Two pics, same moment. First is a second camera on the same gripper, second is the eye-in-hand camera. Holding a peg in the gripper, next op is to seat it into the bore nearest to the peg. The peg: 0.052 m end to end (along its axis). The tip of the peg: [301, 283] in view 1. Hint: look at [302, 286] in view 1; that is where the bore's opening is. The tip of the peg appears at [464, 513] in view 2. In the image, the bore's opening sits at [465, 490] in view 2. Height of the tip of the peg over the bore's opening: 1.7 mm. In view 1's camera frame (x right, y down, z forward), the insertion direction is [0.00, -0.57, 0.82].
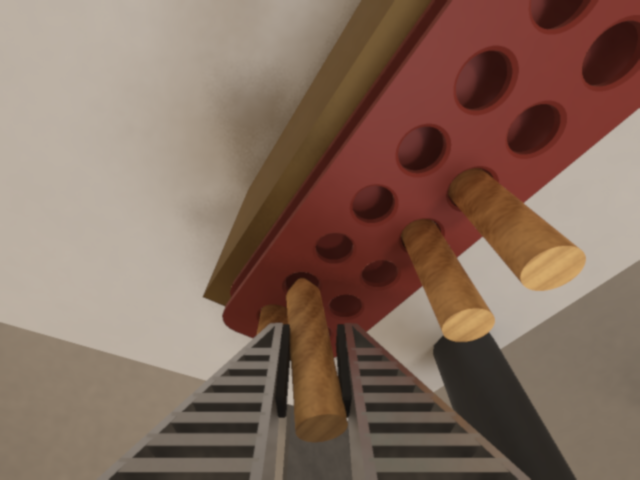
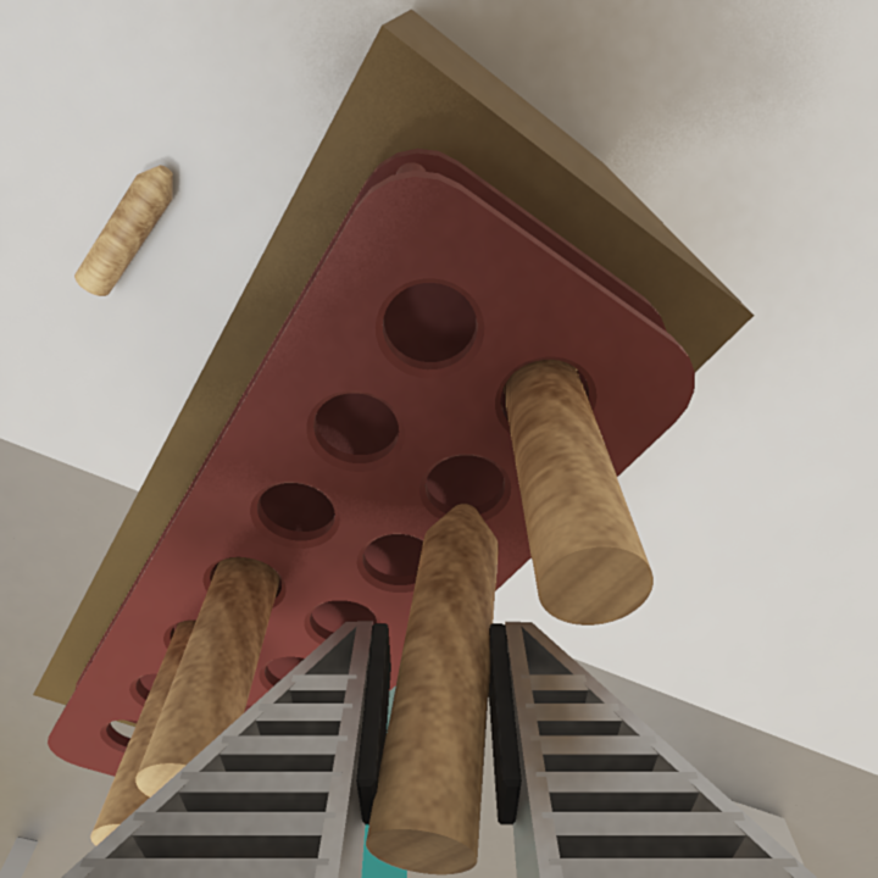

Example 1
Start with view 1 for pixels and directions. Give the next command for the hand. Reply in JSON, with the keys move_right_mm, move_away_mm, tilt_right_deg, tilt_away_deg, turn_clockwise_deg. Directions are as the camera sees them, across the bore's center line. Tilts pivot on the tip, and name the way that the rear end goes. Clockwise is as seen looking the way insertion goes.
{"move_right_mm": 0.2, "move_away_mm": 3.7, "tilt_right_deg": -7, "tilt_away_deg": 4, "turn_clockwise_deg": 0}

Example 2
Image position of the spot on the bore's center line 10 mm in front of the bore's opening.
[301, 306]

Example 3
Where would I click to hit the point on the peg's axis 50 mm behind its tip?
[320, 418]

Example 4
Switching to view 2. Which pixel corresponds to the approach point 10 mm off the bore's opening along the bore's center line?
[467, 531]

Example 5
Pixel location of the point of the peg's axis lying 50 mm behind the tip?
[424, 830]

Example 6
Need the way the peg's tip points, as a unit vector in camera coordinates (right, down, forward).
[0.12, -0.62, 0.78]

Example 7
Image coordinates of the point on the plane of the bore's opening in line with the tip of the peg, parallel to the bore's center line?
[464, 507]

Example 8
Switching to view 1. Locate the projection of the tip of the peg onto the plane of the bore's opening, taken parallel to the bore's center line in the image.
[301, 279]
